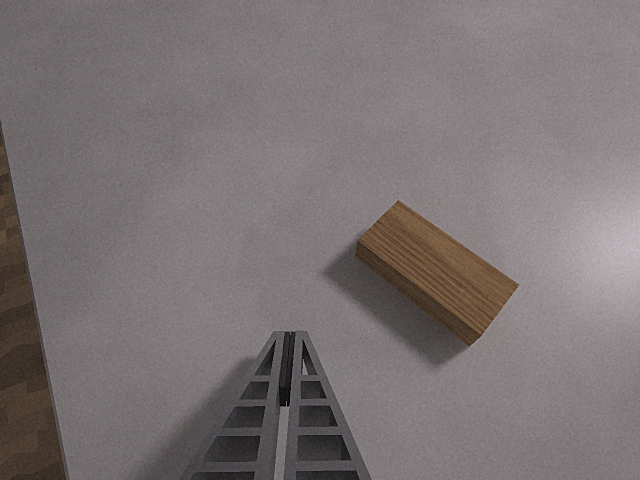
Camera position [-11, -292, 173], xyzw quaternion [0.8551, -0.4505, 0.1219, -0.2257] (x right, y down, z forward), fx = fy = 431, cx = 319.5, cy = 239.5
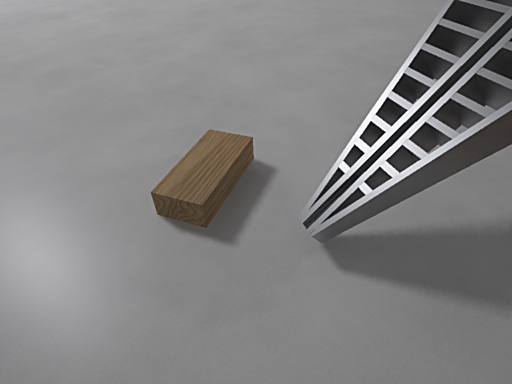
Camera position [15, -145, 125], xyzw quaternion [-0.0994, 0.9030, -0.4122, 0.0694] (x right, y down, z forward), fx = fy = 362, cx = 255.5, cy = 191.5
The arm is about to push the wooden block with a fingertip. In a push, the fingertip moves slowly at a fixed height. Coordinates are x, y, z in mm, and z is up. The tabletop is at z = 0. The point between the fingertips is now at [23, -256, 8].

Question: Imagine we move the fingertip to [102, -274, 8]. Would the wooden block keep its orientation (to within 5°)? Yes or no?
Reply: No

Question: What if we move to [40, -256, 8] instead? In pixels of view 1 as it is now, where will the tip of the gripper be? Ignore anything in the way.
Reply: [314, 307]

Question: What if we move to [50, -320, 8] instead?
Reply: [473, 379]
